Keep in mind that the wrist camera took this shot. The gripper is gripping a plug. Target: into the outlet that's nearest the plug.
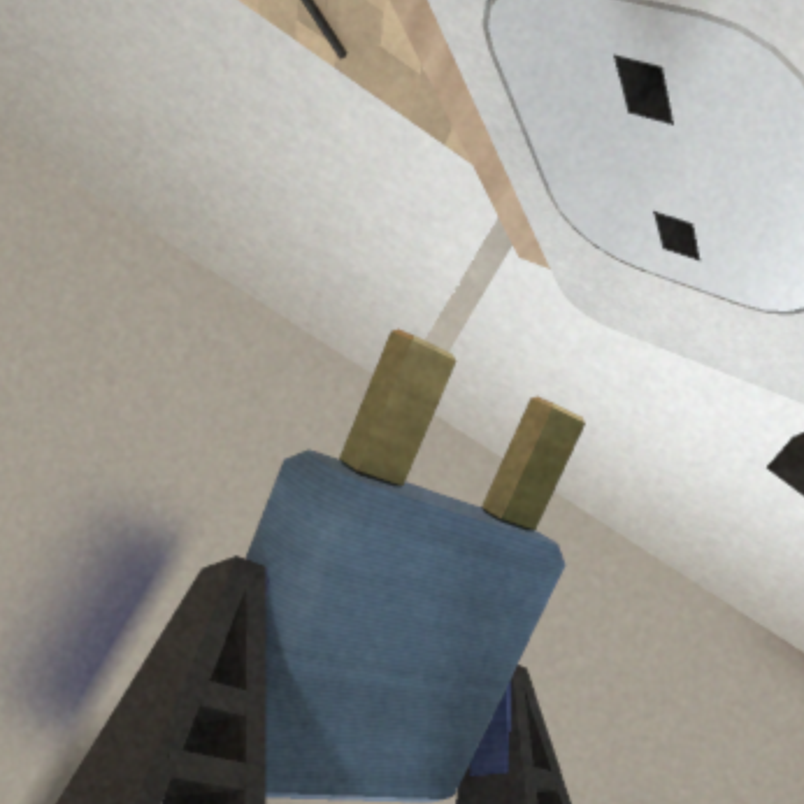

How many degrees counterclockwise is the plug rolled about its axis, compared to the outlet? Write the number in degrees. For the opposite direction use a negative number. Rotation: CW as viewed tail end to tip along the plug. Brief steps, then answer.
Across its tip, its midline runs from (403,330) to (576,414)
Matched to the outlet, that would run from (436,344) to (546,401)
So it's rolled about 20° counterclockwise
Answer: 20
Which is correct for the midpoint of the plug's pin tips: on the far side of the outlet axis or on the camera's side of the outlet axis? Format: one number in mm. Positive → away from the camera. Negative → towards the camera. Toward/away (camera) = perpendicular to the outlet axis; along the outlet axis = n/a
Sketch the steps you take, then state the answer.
Tip at (497,376), outlet at (662,171)
Gap along the axis ≈ 22.9 mm
Pushed straight in, it lands at (605,197)
Its miss has a component of 52.5 px away from the camera
Scale that way ≈ 4.79 px/mm
Offset = 52.5 / 4.79 = 11.0 mm
Answer: 11.0
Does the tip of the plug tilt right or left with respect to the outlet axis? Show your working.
Tip at (497,376)
50 mm back along its center line: (328,759)
If it were straight, that would be at (267,761)
The difference has a component of 52.7 px right
At about 8.49 px/mm, that's 52.7 / 8.49 = 6.2 mm
Its tail end leans asin(6.2 / 50) = 7° that way, so its tip points left
Answer: Left
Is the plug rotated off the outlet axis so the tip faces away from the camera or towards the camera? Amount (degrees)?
13° towards
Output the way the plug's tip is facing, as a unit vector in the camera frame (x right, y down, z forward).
[0.40, -0.88, -0.25]
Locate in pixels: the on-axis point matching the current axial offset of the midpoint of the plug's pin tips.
(542,371)
